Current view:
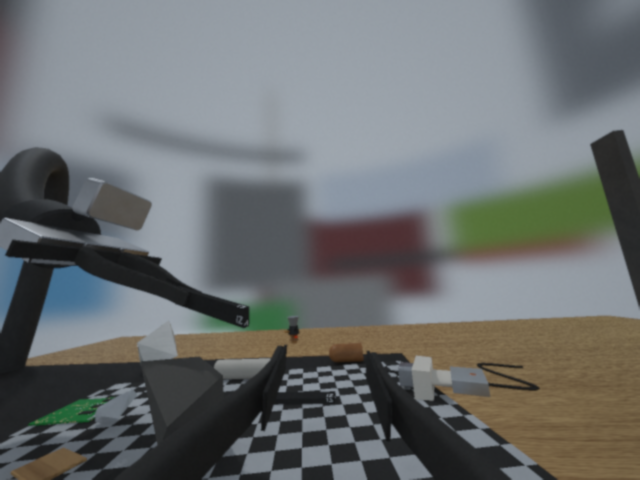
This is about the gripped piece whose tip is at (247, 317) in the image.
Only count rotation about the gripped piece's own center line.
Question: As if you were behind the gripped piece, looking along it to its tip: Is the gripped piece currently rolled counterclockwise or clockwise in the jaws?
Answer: clockwise
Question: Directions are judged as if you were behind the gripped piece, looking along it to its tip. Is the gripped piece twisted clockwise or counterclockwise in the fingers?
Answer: clockwise
